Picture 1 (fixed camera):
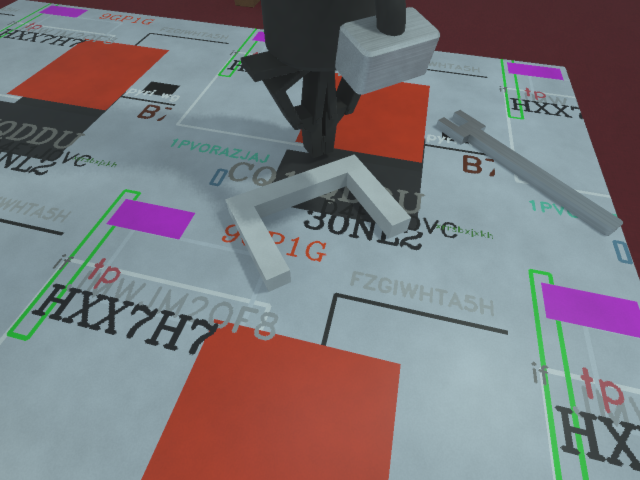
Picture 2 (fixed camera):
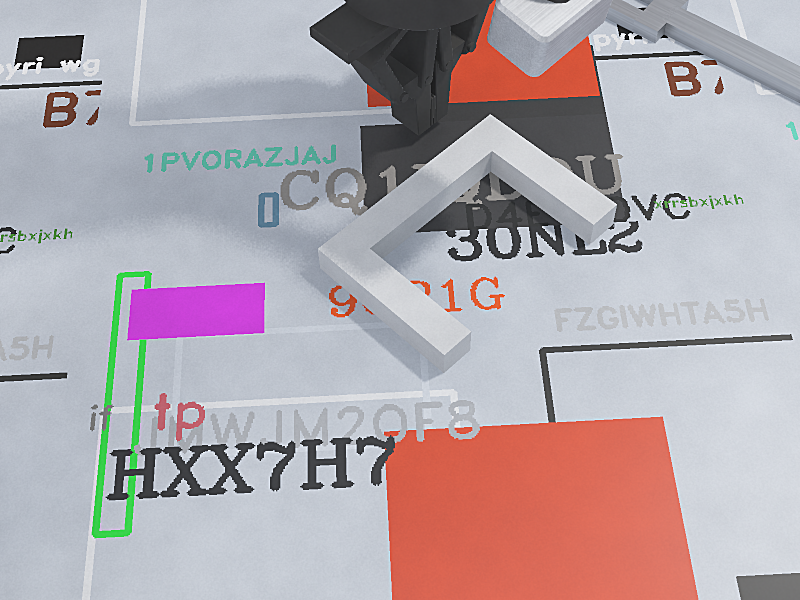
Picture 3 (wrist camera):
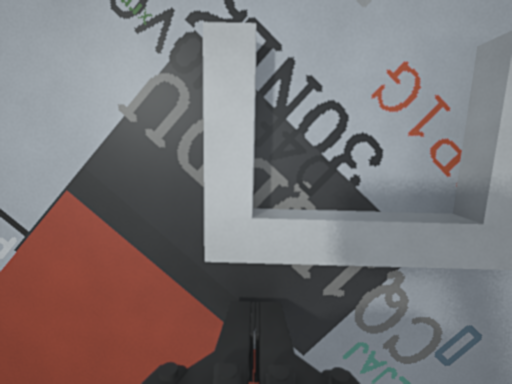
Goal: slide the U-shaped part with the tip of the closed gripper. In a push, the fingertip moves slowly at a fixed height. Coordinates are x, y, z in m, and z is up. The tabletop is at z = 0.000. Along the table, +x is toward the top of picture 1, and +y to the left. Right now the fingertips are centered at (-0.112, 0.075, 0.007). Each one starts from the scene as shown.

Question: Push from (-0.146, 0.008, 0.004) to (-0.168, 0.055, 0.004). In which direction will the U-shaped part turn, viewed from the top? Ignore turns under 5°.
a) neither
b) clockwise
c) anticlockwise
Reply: a

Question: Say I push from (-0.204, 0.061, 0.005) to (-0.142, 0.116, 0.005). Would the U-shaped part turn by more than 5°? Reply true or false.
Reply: false

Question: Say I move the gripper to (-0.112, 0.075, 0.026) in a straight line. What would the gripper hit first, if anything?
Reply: Nothing

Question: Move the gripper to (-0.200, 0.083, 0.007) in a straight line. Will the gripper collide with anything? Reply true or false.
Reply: true

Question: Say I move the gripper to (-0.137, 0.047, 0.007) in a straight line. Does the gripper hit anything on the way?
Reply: Yes

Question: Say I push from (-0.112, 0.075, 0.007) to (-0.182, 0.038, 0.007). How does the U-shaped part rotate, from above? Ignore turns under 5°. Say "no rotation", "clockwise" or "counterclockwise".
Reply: clockwise

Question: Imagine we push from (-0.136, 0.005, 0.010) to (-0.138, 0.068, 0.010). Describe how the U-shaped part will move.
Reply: It slides, and turns counterclockwise by about 15° (seen from above).

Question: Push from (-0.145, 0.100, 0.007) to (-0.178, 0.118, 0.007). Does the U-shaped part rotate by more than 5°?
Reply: Yes.

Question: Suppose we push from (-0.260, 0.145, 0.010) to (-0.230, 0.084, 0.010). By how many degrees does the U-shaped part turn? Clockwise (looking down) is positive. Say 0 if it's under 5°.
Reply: -17

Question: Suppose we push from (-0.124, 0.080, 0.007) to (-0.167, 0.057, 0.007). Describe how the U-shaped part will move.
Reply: It slides, and turns clockwise by about 25° (seen from above).
